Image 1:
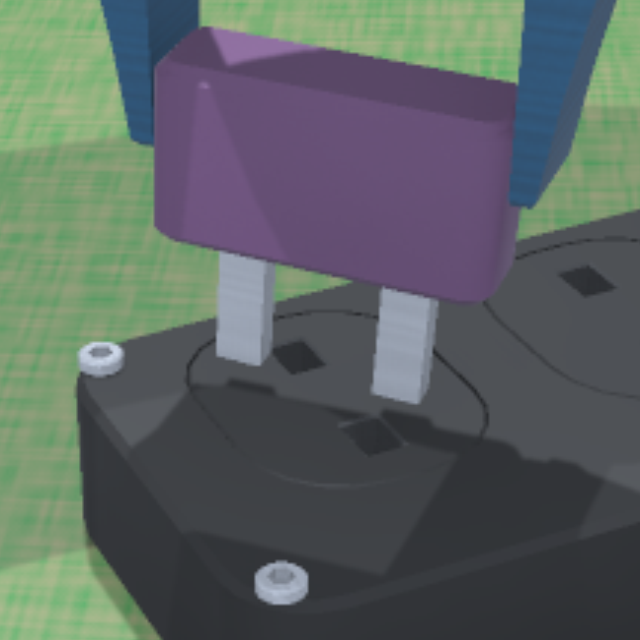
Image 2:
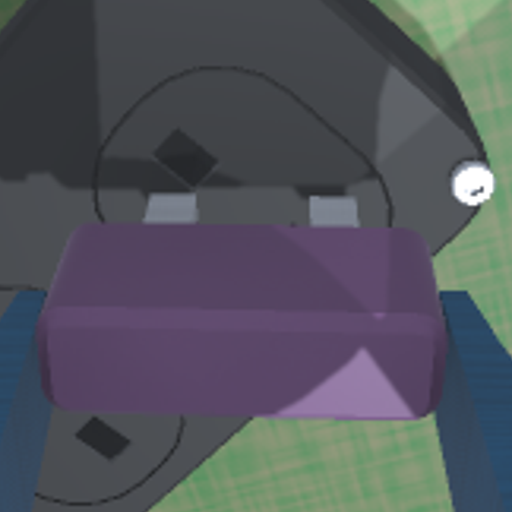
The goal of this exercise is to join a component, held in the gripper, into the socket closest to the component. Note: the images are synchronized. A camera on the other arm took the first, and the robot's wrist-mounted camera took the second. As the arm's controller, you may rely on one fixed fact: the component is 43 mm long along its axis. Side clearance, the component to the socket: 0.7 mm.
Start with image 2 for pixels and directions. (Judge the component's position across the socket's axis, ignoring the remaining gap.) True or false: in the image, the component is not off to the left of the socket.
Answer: True

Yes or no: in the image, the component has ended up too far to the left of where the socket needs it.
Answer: No

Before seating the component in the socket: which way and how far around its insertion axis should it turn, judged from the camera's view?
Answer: clockwise 42°

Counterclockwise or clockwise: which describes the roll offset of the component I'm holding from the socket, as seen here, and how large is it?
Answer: Counterclockwise, 42°.

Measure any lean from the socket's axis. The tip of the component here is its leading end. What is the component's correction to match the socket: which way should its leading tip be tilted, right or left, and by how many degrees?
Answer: Left, 2 degrees

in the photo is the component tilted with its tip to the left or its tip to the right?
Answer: right

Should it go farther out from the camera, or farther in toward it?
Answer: Farther out from the camera, 1.7 mm.

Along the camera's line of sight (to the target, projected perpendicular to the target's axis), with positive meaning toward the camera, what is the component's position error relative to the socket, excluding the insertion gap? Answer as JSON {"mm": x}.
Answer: {"mm": 1.7}
